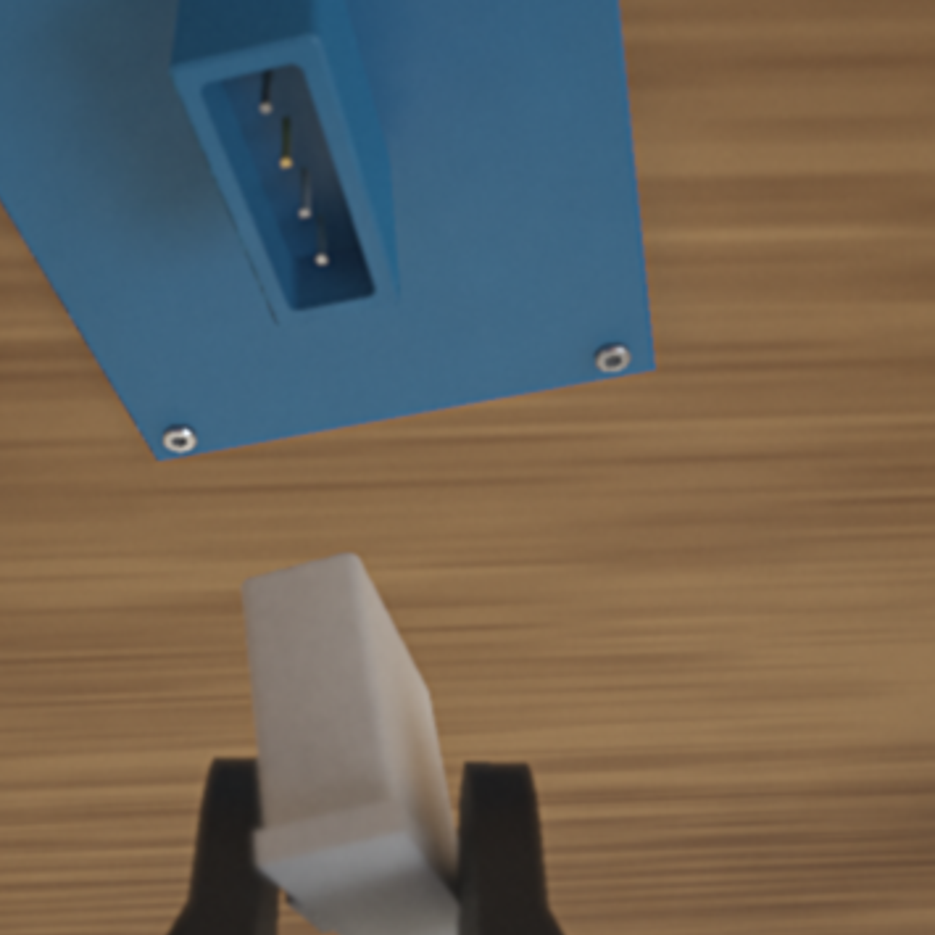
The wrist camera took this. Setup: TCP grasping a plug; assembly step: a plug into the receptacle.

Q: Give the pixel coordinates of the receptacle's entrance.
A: (295, 199)
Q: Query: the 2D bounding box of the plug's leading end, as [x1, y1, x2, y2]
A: [237, 548, 429, 714]
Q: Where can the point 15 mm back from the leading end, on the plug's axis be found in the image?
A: (373, 835)
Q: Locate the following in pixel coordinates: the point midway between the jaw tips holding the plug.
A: (370, 775)
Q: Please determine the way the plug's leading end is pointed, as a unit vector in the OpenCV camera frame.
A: [-0.16, -0.77, 0.62]
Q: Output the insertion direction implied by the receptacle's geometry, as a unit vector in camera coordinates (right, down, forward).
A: [-0.04, -0.73, 0.68]
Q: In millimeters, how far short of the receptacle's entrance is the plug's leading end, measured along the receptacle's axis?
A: 36.3 mm
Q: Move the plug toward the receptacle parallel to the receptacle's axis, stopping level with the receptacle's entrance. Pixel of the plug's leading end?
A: (335, 313)
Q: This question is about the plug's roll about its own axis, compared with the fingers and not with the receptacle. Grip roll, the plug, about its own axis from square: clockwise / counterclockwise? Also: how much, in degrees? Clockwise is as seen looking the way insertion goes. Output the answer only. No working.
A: counterclockwise, 14 degrees
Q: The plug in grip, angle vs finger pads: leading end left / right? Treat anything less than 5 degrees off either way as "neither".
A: left
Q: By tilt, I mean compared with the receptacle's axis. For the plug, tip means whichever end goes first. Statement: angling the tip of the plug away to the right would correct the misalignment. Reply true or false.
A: true
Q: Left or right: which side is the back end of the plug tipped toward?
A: Right
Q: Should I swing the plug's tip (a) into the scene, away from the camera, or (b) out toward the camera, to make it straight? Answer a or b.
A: a
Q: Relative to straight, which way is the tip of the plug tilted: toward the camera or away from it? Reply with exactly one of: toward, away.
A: toward
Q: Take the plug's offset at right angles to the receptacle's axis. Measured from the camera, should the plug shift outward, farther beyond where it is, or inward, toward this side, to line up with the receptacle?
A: Inward
